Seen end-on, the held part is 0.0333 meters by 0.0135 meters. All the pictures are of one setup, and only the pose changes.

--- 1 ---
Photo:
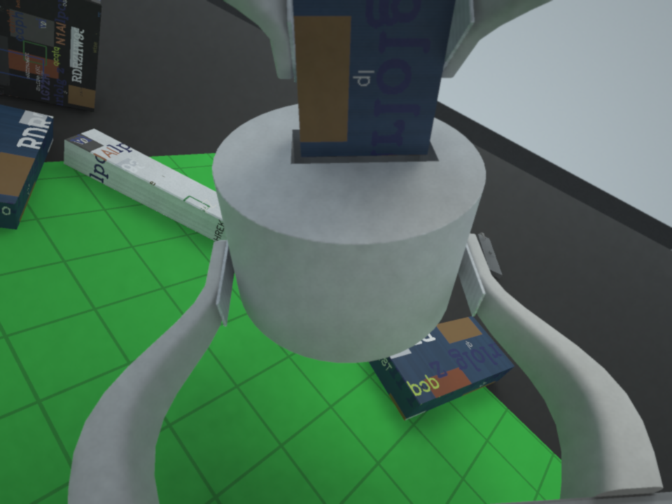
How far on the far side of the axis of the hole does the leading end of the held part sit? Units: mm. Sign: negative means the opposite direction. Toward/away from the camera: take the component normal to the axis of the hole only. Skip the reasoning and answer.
0.0

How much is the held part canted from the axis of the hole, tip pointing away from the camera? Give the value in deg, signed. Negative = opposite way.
0.0

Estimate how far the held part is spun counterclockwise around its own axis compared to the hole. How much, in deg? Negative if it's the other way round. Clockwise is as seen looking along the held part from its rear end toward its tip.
0.0

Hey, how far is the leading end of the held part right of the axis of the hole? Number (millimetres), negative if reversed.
0.0

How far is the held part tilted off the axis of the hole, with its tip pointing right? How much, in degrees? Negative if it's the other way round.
0.0

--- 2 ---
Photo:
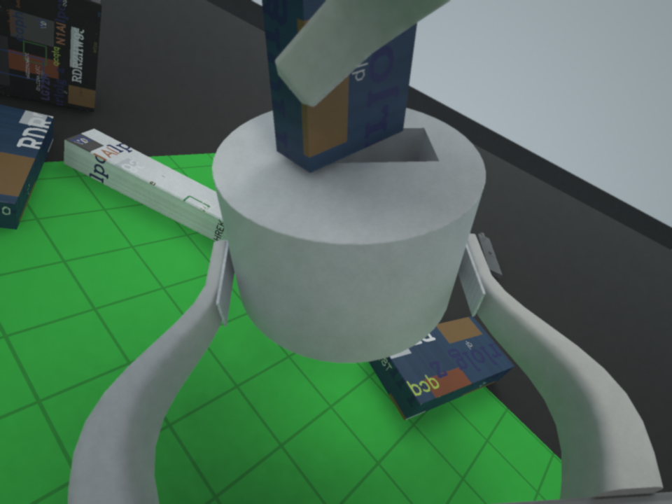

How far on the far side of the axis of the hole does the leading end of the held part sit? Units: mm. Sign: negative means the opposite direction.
-2.2

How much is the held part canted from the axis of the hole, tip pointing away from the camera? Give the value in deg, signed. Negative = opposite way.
0.0

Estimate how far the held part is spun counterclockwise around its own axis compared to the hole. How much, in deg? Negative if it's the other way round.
38.3

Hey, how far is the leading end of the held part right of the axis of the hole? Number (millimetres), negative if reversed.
-5.3

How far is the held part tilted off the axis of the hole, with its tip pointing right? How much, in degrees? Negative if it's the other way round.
0.0

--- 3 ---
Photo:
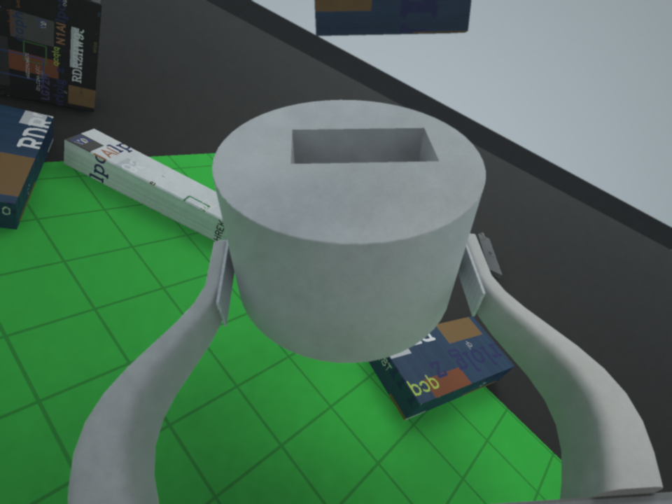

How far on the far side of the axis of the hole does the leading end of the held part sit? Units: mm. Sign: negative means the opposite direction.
2.4

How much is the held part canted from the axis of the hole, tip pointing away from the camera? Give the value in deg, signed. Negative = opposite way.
-15.6

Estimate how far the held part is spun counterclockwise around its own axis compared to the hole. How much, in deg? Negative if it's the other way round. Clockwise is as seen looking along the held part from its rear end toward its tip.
0.0

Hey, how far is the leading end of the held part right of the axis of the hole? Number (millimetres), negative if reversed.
4.4

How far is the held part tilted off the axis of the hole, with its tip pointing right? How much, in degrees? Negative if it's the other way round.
3.3

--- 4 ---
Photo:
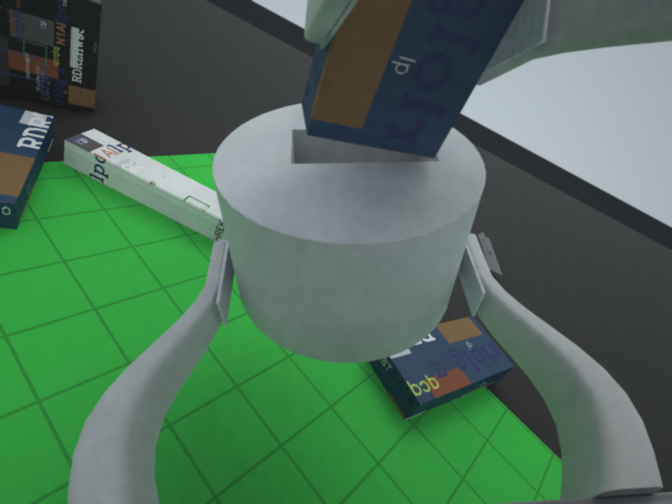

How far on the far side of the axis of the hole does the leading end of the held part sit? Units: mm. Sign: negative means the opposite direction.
-6.8

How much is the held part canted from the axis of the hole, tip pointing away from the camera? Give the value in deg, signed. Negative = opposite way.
2.7

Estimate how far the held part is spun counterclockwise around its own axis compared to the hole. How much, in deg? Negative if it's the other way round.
6.1

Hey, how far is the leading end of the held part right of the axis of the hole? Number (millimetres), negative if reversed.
1.4

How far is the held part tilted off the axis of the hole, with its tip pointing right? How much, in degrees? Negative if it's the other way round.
-16.7

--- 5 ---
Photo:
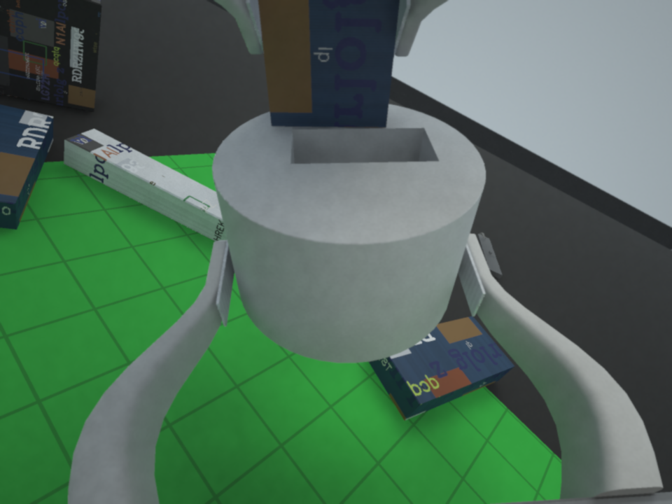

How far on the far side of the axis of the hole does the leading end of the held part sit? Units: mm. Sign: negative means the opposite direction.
15.9

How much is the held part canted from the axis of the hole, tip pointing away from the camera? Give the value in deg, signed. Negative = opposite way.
1.6

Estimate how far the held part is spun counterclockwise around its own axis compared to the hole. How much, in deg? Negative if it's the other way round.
-3.0

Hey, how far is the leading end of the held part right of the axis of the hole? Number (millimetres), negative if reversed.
-9.7

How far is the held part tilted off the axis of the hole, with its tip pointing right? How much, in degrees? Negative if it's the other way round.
-0.2

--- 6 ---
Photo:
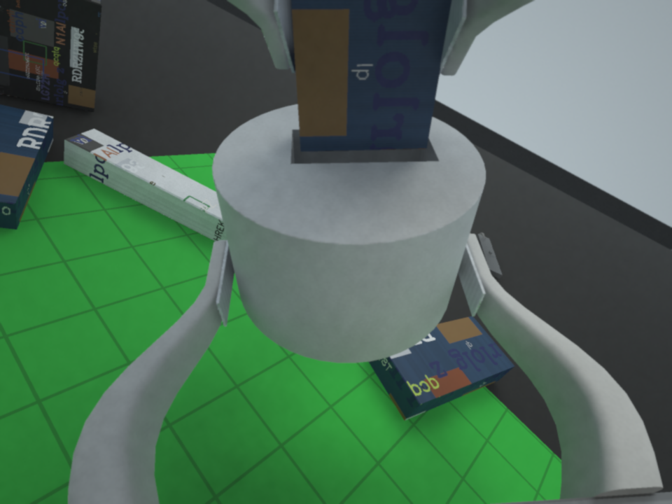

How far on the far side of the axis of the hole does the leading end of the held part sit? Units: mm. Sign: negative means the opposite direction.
1.3

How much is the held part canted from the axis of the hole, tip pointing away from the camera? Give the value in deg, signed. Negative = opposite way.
-0.2

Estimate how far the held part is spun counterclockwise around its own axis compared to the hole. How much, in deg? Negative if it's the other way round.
0.0

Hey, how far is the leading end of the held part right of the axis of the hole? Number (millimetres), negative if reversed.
-0.2

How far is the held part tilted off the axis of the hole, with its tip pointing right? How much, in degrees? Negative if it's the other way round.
0.4

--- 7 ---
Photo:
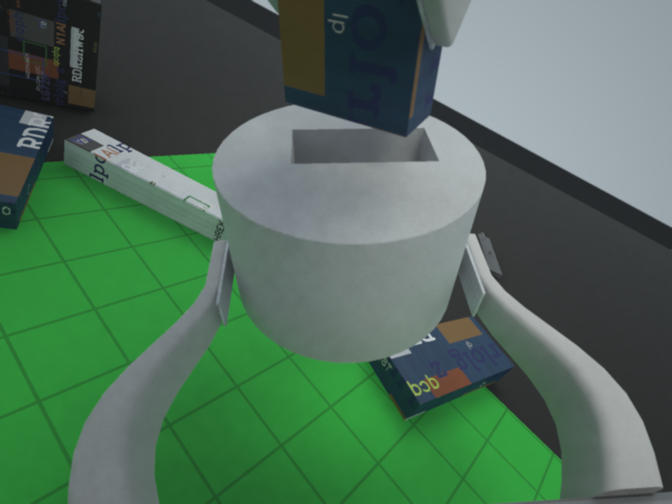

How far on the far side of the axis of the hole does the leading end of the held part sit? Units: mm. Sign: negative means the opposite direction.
-5.0

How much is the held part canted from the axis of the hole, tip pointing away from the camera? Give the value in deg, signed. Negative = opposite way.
0.0

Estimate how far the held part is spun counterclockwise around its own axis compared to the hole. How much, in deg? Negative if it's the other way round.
-35.5

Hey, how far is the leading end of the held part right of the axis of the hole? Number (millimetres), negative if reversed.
-2.0

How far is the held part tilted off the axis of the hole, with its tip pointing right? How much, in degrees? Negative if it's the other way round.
0.0

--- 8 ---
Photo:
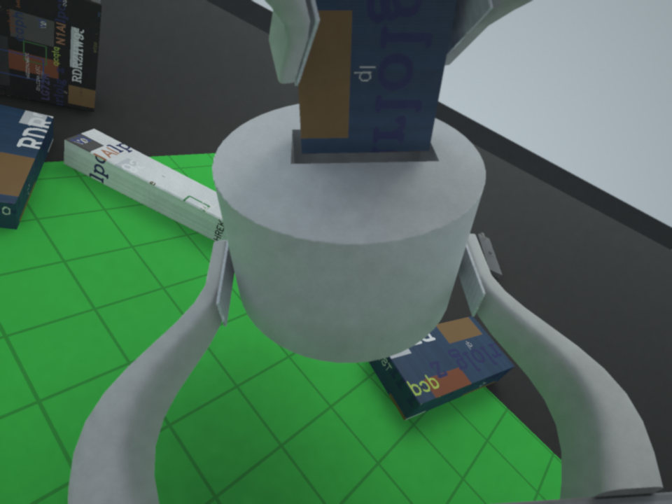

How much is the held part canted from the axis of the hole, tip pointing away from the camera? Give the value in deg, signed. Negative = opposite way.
-0.1

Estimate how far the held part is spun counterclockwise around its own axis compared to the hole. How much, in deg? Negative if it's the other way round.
0.0

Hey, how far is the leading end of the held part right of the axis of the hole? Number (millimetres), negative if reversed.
0.2

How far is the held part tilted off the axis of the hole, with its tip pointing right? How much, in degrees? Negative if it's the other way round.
0.0
